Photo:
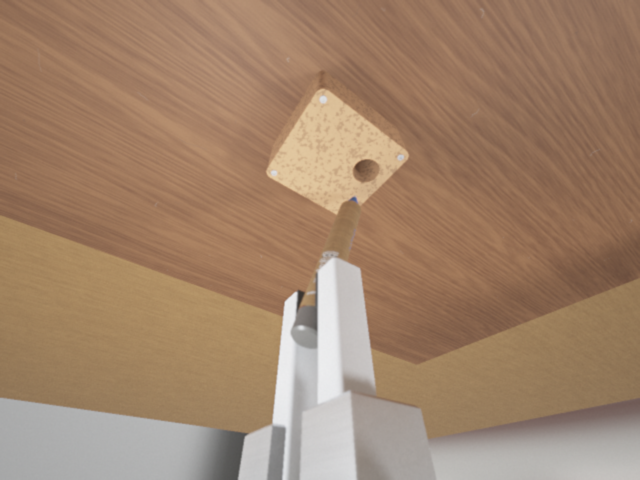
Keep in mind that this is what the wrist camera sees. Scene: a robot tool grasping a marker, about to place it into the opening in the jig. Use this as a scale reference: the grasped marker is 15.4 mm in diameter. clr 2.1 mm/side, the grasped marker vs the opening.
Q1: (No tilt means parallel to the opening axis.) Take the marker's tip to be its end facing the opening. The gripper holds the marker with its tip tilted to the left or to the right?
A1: The tip is tilted to the right.
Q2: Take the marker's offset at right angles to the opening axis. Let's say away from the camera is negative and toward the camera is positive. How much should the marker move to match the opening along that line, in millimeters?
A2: +17.7 mm
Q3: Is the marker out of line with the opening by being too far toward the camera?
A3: No
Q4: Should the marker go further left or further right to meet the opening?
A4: right
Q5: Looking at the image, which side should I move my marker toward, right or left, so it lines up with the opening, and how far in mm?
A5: Right, 11.0 mm
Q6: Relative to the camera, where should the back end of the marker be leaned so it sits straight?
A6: Away from the camera
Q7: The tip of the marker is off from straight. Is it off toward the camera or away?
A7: away
